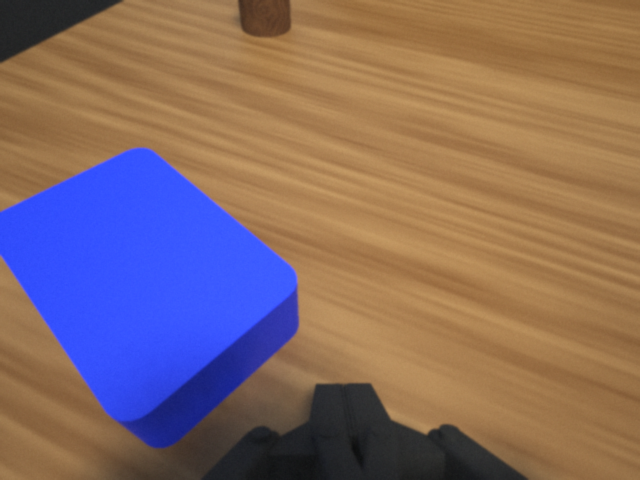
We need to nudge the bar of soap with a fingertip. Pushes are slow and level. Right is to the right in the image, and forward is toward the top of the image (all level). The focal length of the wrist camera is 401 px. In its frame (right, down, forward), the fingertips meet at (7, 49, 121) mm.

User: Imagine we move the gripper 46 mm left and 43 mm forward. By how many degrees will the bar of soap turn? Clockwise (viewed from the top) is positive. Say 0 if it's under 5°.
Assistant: -7

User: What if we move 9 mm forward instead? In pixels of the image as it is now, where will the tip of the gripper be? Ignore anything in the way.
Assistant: (342, 371)

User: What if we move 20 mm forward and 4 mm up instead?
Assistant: (341, 335)
